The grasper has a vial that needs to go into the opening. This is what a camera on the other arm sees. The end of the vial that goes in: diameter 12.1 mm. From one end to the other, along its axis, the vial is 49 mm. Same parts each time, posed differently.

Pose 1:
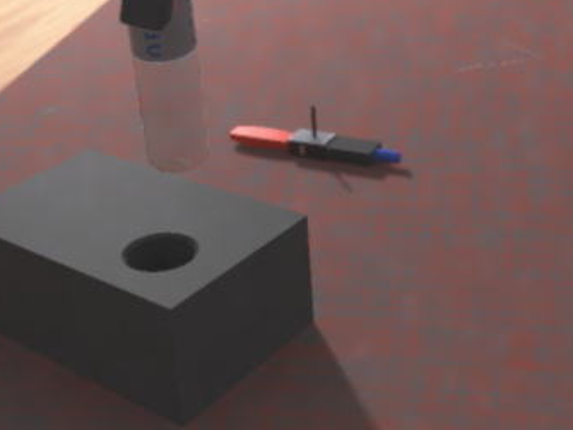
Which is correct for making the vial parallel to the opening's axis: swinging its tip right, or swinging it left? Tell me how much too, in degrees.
2° left
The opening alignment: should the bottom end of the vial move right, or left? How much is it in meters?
0.0056 m left
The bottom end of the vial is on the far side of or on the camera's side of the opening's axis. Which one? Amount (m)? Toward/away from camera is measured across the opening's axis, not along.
0.0013 m to the camera's side

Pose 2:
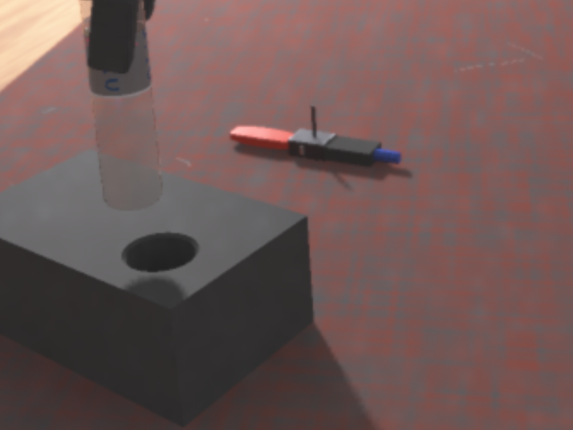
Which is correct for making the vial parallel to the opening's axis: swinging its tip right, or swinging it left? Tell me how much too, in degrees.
0°
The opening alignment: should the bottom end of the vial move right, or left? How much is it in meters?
0.0042 m right
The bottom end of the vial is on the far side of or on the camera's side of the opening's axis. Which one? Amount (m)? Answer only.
0.0051 m to the far side

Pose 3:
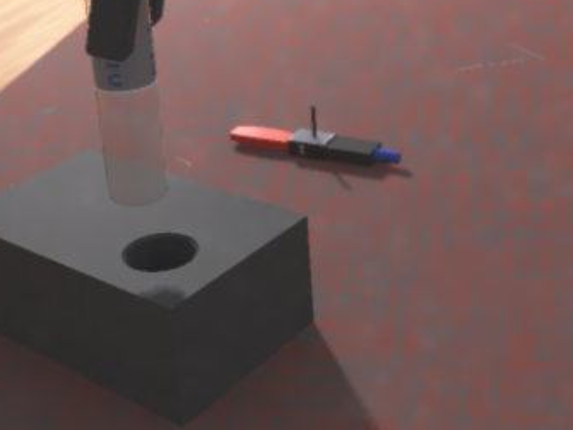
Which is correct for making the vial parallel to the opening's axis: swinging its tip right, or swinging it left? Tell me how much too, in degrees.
0°
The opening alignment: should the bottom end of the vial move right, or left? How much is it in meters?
0.0030 m right
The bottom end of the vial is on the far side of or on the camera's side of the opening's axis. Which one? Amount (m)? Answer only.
0.0036 m to the far side

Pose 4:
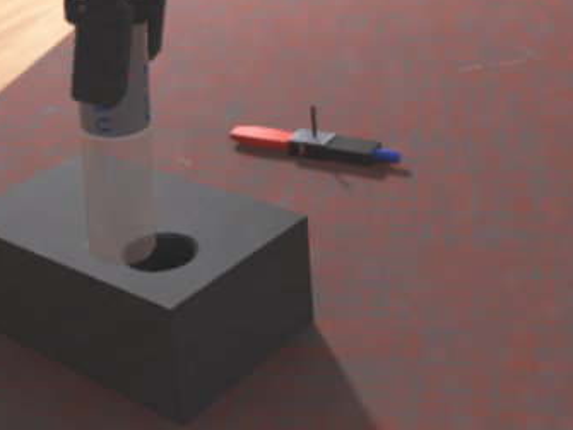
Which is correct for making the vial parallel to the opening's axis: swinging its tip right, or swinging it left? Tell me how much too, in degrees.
3° right
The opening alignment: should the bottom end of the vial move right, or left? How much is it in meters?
0.0071 m right
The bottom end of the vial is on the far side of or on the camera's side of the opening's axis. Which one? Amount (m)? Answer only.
0.0191 m to the camera's side

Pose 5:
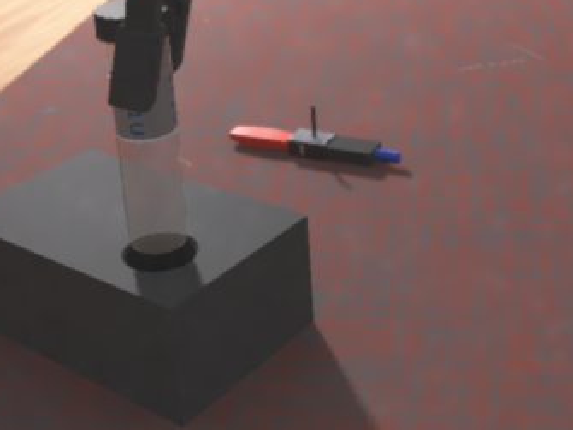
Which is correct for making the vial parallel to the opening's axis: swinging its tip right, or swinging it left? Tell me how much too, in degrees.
0°
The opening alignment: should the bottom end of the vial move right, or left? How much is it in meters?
0.0000 m
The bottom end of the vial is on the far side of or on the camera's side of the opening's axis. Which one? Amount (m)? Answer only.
0.0000 m

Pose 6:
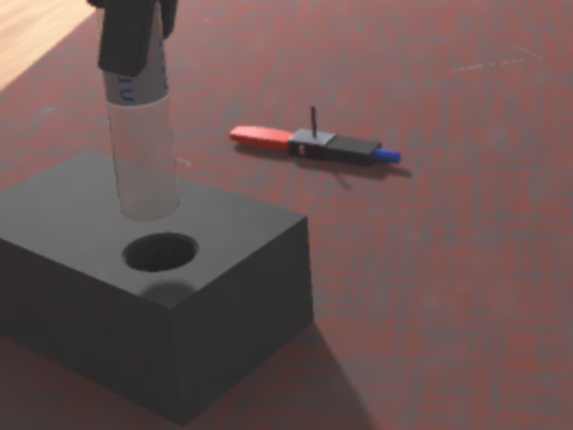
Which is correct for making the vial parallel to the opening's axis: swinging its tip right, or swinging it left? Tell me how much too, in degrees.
0°
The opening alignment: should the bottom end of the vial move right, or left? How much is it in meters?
0.0011 m right
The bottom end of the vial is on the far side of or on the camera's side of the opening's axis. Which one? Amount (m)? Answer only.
0.0012 m to the far side

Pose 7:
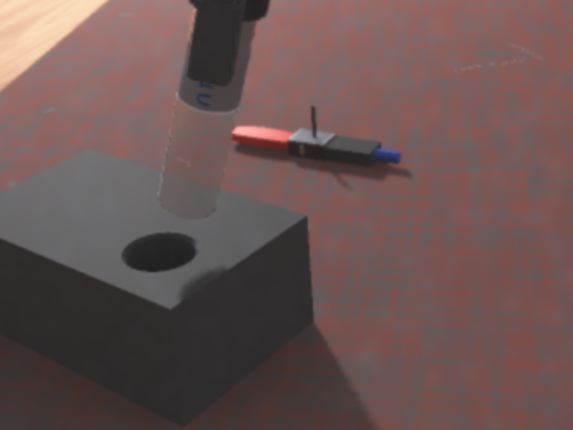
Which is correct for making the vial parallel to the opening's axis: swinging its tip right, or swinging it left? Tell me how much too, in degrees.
15° right
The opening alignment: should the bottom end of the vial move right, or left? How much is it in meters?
0.0063 m left
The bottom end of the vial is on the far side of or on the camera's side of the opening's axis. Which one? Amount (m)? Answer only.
0.0027 m to the far side

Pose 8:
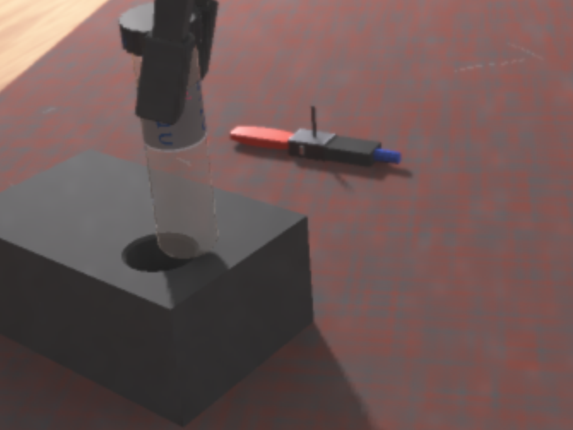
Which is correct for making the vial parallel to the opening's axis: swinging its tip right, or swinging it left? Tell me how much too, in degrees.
1° left
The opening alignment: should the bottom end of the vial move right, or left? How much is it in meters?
0.0058 m left
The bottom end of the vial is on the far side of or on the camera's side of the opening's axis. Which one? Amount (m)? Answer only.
0.0016 m to the camera's side
